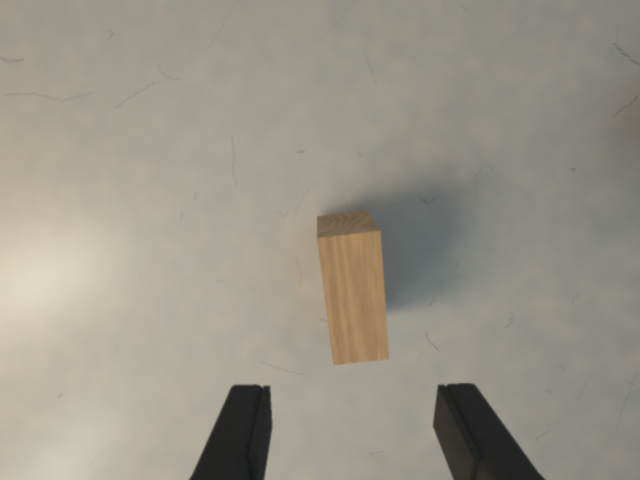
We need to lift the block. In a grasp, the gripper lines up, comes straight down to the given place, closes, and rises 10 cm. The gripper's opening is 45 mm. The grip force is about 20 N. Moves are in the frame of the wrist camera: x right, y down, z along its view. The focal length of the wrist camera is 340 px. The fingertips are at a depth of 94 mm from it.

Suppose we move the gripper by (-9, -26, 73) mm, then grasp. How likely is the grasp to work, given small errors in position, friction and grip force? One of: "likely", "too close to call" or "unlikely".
unlikely
